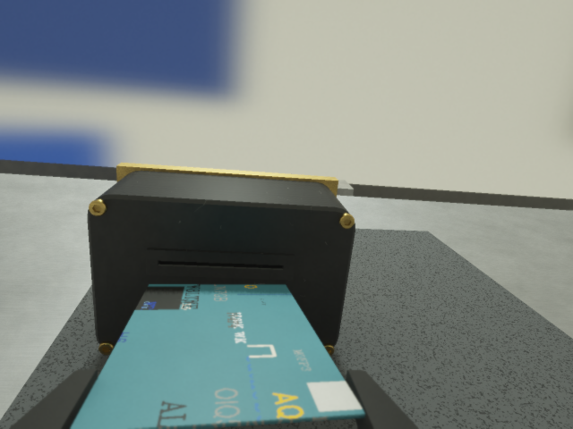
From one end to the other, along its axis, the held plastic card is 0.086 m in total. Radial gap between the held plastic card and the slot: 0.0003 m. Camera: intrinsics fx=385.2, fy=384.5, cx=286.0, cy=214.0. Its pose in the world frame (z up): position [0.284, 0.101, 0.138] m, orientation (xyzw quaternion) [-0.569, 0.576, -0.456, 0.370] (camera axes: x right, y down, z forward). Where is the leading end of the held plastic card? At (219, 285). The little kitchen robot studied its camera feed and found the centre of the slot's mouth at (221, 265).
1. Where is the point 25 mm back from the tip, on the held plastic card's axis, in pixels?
(220, 307)
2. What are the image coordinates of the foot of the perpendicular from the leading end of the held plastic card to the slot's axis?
(219, 285)
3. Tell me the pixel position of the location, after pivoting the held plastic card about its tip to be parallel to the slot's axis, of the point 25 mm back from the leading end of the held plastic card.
(215, 321)
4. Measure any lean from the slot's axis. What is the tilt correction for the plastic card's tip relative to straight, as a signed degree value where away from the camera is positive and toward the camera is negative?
-12°
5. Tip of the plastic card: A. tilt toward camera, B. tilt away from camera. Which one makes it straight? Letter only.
A
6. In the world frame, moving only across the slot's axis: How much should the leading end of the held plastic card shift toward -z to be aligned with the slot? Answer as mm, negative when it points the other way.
0
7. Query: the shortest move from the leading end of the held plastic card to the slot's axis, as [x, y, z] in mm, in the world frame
[0.0, 0.0, 0.1]
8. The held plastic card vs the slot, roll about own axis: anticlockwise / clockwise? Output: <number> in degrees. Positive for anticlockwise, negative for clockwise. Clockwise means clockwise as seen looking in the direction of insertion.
0
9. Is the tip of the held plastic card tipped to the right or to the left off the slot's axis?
left
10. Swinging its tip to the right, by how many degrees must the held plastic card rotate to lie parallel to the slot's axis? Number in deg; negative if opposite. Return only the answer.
3
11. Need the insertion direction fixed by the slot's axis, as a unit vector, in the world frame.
[1.00, 0.03, 0.00]
